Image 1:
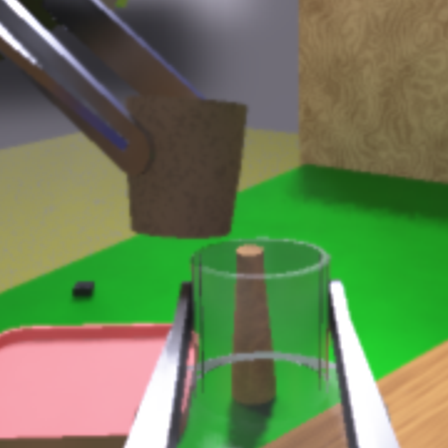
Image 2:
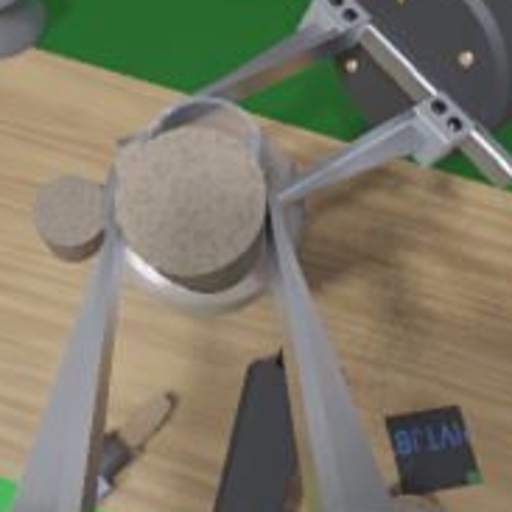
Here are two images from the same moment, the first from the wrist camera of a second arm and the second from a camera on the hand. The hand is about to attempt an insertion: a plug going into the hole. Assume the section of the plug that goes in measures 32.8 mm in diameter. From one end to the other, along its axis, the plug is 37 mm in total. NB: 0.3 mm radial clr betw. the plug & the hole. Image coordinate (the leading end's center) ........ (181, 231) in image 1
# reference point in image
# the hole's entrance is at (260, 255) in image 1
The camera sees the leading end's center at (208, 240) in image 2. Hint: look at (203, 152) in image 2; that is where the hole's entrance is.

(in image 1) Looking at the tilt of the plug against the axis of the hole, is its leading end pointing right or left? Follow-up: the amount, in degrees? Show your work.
Leading end at (181, 231)
30 mm back along its center line: (186, 127)
If it were straight, that would be at (177, 128)
The difference has a component of 7.9 px right
At about 3.53 px/mm, that's 7.9 / 3.53 = 2.2 mm
Its back end leans asin(2.2 / 30) = 4° that way, so its leading end points left
So: Left, 4°
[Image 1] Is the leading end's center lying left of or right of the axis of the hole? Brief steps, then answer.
Leading end at (181, 231), hole at (260, 255)
Gap along the axis ≈ 3.4 mm
Pushed straight in, it lands at (181, 242)
Its miss has a component of 78.5 px left
Scale that way ≈ 3.56 px/mm
Offset = 78.5 / 3.56 = 22.1 mm
So: Left
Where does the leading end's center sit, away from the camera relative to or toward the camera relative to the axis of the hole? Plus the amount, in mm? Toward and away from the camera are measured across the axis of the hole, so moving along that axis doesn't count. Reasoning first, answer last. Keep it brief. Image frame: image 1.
Image 1: leading end at (181, 231), hole at (260, 255)
Image 2: leading end at (208, 240), hole at (203, 152)
Let g be the gap along the axis, d the offset away from image 1's camera, and s the offset to the right in image 1
s ≈ -22.0 mm
In image 1 it looks 7.4 mm out along the axis: 0.96 g + 0.28 d + 0.02 s = 7.4
In image 2 it looks 1.7 mm across the axis (right is positive): -0.77 d - 0.64 s = 1.7
Solving: g = 3.5 mm, d = 16.1 mm
So: Away, 16.1 mm
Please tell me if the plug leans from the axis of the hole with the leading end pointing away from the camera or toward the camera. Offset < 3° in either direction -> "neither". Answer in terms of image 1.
Toward
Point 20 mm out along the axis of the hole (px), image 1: (259, 182)
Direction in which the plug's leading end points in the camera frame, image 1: [-0.06, 0.99, 0.08]
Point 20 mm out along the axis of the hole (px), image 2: (204, 124)
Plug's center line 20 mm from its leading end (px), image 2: (199, 219)
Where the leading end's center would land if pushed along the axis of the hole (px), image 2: (208, 243)
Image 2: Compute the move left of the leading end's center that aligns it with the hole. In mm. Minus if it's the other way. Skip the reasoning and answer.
2.1
